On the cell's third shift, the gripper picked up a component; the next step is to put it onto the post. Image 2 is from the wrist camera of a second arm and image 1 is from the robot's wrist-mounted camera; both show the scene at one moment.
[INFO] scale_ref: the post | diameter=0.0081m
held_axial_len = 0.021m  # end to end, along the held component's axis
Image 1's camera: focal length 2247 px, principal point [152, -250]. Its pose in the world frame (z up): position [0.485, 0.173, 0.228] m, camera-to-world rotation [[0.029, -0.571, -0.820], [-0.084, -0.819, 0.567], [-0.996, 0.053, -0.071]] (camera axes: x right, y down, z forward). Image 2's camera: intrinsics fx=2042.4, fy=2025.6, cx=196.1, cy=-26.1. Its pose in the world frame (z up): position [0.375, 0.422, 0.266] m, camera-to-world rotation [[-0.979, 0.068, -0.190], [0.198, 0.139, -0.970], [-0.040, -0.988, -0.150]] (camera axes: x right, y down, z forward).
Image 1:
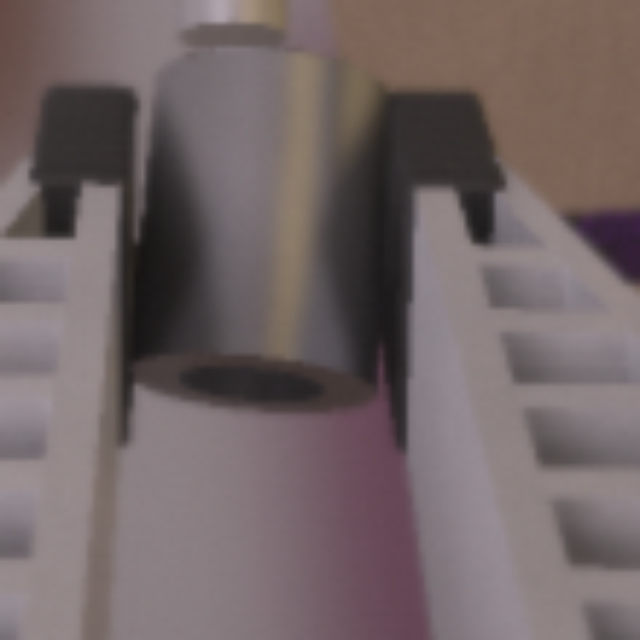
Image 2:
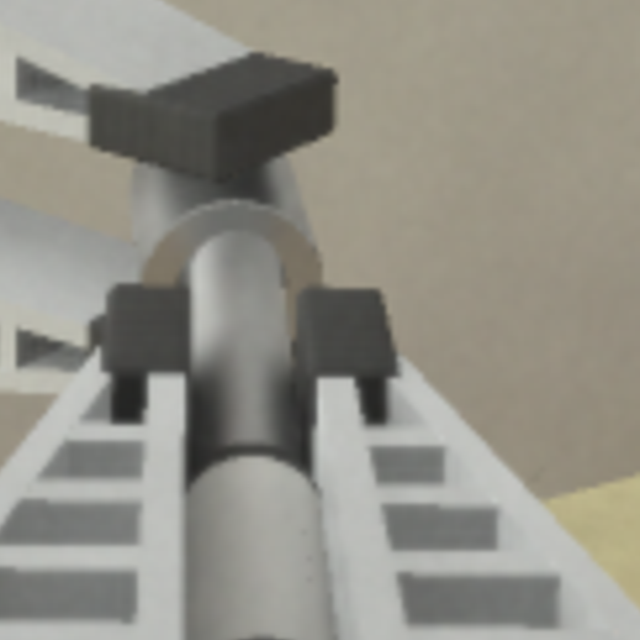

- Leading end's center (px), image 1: [272, 87]
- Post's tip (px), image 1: [232, 37]
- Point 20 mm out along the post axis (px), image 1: [231, 316]
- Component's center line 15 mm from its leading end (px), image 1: [257, 293]
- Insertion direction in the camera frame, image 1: [0.02, -0.92, 0.40]
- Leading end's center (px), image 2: [232, 286]
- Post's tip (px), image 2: [237, 272]
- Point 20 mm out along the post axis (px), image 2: [232, 195]
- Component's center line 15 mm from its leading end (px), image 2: [217, 216]
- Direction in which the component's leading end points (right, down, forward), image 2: [0.08, 0.32, -0.95]
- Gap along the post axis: 3.7 mm
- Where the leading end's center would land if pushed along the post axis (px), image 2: [232, 302]
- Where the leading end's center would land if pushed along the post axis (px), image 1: [272, 37]
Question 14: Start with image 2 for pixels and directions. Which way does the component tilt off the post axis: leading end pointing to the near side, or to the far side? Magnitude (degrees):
5° to the far side
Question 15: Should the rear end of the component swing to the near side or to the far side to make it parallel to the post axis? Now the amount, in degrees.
5° to the far side
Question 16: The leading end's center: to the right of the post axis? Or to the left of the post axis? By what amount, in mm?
0.5 mm left
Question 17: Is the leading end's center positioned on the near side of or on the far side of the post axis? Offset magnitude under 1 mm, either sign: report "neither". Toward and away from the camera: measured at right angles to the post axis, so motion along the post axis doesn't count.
Far side
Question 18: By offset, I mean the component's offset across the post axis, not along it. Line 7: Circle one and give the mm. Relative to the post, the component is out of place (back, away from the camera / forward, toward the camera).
Back, away from the camera, 2.9 mm
